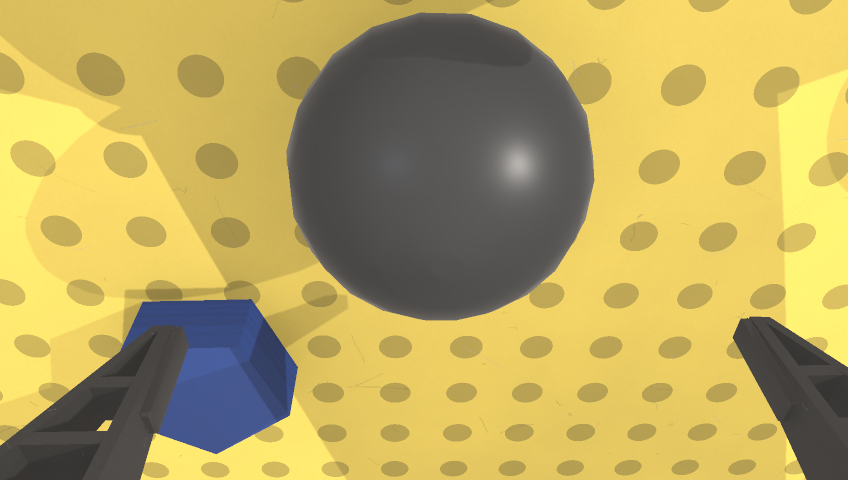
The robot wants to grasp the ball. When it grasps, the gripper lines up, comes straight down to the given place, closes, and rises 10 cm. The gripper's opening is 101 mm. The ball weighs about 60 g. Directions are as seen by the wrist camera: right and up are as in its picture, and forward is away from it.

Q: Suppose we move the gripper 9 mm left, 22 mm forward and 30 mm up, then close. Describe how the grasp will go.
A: It's held firmly, and lifts cleanly.

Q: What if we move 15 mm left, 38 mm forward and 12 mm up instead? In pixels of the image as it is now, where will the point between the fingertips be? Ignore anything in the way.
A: (393, 260)

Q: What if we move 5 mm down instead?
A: (463, 358)
